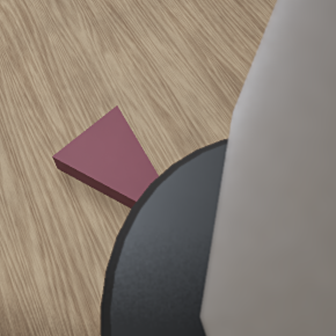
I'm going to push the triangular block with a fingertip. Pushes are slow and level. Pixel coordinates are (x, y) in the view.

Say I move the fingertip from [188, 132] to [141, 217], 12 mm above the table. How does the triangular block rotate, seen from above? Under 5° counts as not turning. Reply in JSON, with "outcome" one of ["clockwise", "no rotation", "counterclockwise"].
{"outcome": "clockwise"}
